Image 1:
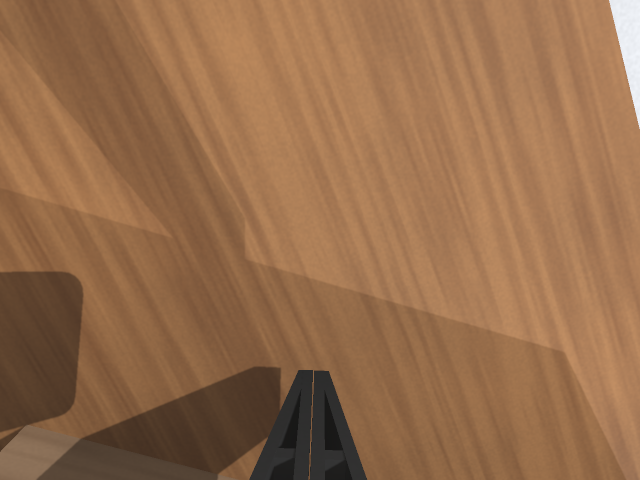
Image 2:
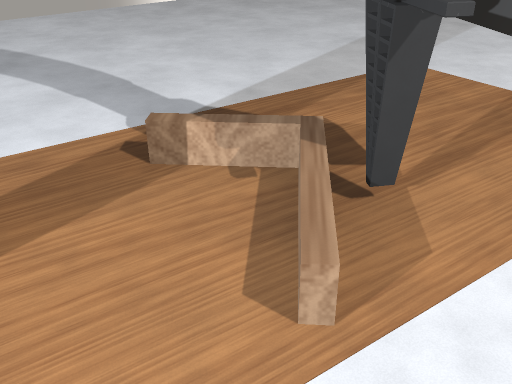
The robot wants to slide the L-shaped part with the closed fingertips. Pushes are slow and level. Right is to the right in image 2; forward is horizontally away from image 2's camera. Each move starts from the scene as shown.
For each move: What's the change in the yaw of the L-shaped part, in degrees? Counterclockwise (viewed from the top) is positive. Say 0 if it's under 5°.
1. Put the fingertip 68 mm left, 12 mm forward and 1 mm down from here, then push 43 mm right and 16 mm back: 0
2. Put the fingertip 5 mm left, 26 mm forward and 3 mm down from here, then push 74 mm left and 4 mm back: 26
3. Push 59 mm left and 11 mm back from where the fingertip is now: -14
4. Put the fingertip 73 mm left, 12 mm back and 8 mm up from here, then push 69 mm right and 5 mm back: 20
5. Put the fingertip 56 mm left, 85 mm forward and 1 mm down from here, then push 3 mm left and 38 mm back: 0
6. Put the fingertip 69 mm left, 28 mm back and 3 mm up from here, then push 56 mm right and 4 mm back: 23
